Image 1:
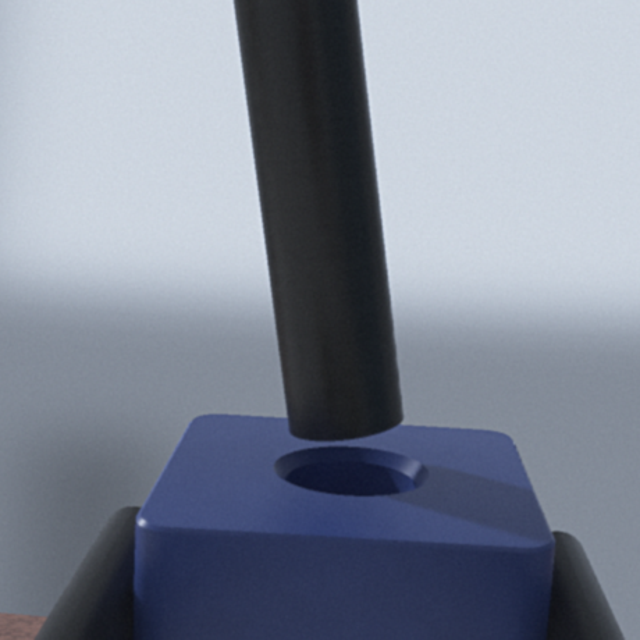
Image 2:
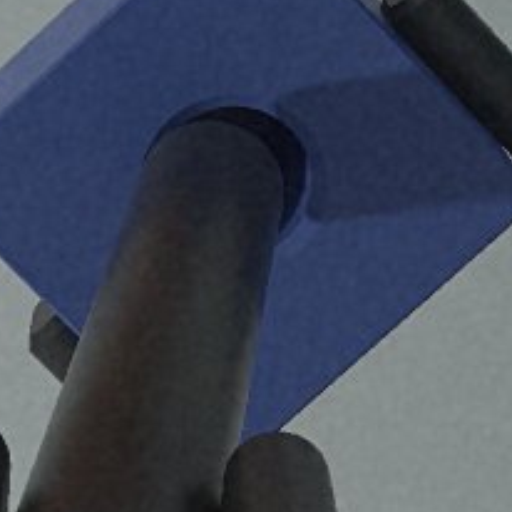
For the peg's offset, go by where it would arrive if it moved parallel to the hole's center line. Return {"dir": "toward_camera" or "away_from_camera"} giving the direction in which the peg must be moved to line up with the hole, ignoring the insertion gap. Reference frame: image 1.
{"dir": "toward_camera"}
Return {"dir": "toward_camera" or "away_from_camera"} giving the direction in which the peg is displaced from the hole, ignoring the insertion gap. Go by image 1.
{"dir": "away_from_camera"}
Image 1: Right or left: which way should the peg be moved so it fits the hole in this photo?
right
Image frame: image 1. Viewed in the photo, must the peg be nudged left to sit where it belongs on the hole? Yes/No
No
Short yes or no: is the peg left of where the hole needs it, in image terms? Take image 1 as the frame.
Yes
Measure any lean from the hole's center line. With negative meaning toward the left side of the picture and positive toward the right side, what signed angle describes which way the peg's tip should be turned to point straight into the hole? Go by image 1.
-10.0°
